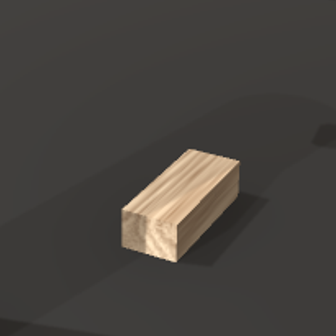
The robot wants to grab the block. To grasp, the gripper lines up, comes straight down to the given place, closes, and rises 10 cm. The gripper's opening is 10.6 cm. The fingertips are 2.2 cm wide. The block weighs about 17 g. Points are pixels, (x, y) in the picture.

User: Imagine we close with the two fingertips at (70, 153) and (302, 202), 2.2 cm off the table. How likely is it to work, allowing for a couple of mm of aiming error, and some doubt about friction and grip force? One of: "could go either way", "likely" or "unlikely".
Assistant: unlikely
